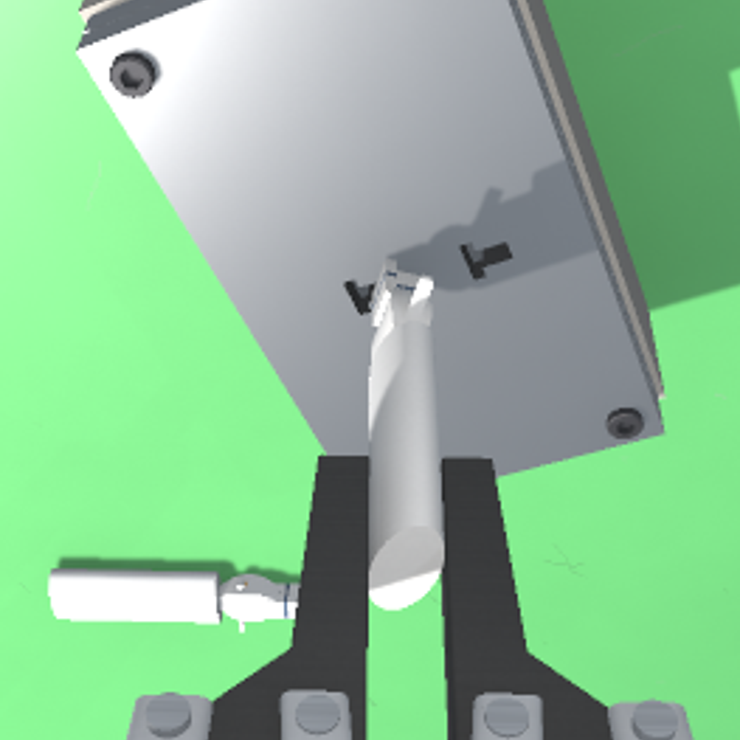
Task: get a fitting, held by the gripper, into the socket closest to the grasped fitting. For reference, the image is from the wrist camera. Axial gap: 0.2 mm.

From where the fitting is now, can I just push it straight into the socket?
No. Twist the fitting 39 degrees anticlockwise, as seen from its back end. Move the fitting 4.2 mm to the left and 3.0 mm further from the camera. Then slide it straight in.
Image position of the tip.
(400,279)
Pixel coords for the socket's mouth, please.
(371,293)
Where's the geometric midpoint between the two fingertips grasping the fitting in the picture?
(404,483)
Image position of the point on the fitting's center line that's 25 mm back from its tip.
(402,389)
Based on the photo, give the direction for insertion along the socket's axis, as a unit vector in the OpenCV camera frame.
[0.03, -0.70, 0.71]
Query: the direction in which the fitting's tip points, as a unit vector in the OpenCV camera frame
[0.00, -0.69, 0.72]
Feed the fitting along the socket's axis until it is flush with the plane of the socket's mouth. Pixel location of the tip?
(400,278)
